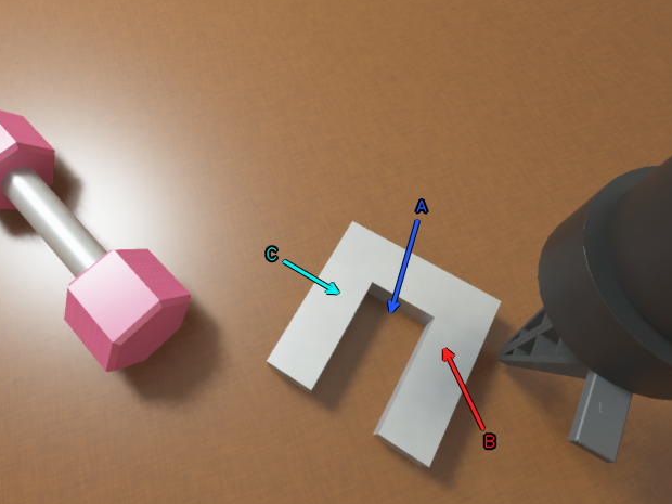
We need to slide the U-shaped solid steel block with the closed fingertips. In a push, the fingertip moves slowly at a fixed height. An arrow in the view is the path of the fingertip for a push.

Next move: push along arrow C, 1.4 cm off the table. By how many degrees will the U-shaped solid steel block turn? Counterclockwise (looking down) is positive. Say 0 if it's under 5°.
0
